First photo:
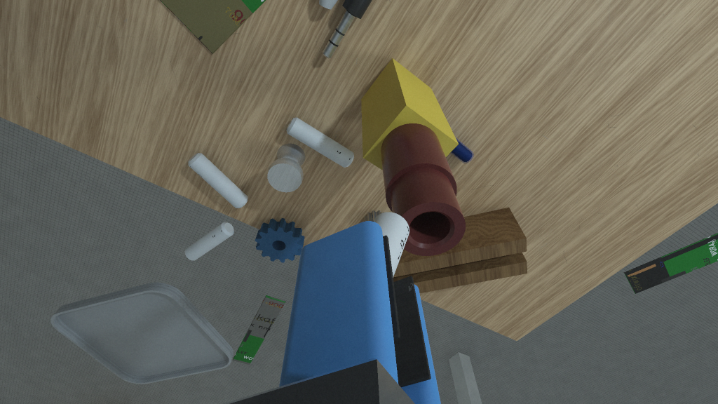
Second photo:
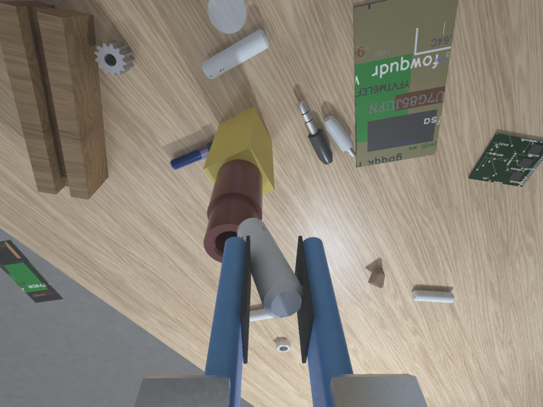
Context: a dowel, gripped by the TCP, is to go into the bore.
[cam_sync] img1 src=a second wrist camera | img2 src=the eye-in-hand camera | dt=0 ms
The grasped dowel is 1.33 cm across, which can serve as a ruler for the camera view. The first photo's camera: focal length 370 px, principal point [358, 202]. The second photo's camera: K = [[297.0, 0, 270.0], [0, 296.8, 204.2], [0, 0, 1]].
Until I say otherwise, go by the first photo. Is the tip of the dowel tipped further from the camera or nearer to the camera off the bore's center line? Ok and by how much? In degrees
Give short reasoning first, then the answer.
Tip at [392, 225]
10 mm back along its center line: [385, 241]
If it were straight, that would be at [394, 244]
The difference has a component of 4.0 px nearer to the camera
At about 2.24 px/mm, that's 4.0 / 2.24 = 1.8 mm
Its rear end leans asin(1.8 / 10) = 10° that way, so its tip points further from the camera
=> further, 10 degrees
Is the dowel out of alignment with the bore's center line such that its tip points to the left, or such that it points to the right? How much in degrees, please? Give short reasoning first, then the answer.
Tip at [392, 225]
10 mm back along its center line: [385, 241]
If it were straight, that would be at [394, 244]
The difference has a component of 8.4 px to the left
At about 2.99 px/mm, that's 8.4 / 2.99 = 2.8 mm
Its rear end leans asin(2.8 / 10) = 16° that way, so its tip points to the right
=> right, 16 degrees
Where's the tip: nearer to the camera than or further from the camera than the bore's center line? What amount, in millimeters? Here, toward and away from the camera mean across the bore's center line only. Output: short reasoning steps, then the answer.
The first photo: tip at [392, 225], bore at [430, 230]
The second photo: tip at [251, 229], bore at [230, 245]
Let g be the gap along the axis, d the offset away from the first photo's camera, and s the offset to the right in the first photo
s ≈ -13.1 mm
In the first photo it looks -4.7 mm out along the axis: 0.66 g + 0.75 d + 0.05 s = -4.7
In the second photo it looks 8.0 mm across the axis (right is positive): -1.0 d - 0.09 s = 8.0
Solving: g = 1.6 mm, d = -6.8 mm
=> nearer, 6.8 mm
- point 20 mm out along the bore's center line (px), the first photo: [440, 270]
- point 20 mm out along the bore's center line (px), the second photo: [226, 277]
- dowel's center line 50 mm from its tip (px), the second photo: [284, 300]
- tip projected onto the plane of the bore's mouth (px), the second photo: [251, 227]
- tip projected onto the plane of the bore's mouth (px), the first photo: [391, 222]
